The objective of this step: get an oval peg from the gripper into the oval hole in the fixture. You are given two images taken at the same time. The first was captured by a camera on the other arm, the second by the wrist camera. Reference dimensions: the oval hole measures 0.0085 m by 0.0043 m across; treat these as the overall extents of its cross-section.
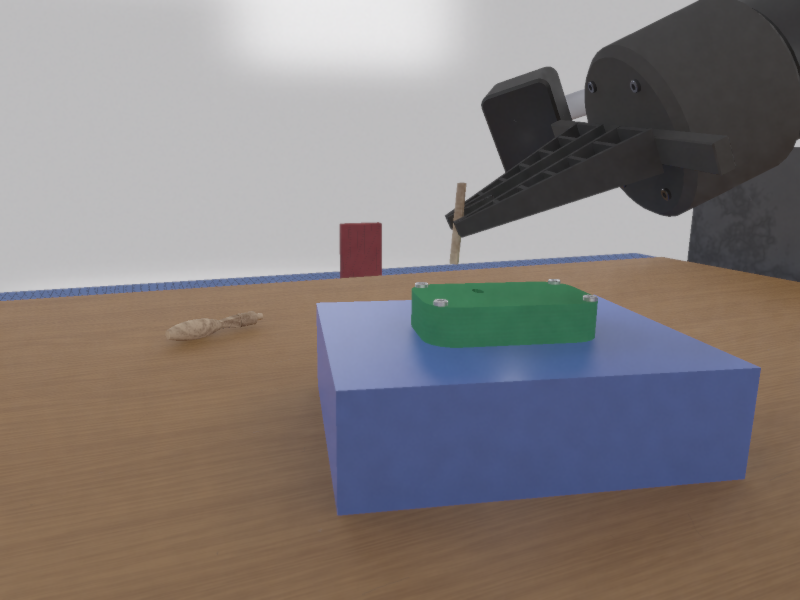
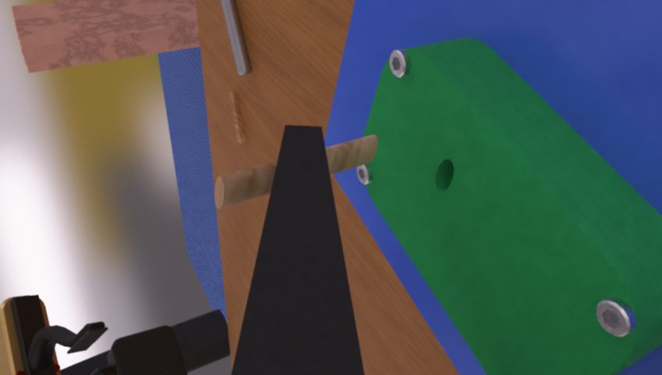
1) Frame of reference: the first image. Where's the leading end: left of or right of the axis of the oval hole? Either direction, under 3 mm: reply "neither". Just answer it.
left

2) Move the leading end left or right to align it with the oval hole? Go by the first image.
right

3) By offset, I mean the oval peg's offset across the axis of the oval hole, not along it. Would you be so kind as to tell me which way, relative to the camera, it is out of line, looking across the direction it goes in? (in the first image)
Toward the camera

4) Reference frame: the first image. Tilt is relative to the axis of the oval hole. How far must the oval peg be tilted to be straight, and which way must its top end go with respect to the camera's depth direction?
7 degrees, top end toward the camera

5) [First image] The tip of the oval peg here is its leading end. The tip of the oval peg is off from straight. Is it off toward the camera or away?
toward

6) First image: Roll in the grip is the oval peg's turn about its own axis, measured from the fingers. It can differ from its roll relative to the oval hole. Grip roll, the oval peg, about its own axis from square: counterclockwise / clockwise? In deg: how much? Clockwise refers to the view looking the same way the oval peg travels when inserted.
clockwise, 1°
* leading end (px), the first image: [453, 264]
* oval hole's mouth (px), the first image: [477, 291]
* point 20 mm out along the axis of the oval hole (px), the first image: [479, 243]
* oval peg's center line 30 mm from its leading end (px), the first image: [461, 190]
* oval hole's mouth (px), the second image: [444, 175]
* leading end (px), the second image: [370, 149]
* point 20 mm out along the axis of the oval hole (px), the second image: [357, 202]
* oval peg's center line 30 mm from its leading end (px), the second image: [233, 188]
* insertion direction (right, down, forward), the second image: [0.88, -0.26, 0.41]
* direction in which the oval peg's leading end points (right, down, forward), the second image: [0.81, -0.26, 0.53]
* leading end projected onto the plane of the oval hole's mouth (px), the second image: [417, 136]
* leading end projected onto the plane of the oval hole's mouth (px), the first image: [453, 291]

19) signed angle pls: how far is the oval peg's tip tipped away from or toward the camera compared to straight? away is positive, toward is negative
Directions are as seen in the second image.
+8°

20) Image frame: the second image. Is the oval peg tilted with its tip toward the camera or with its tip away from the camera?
It's tilted 8° with its tip away from the camera.

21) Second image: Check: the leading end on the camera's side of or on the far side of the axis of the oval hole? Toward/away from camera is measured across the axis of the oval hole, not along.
far side
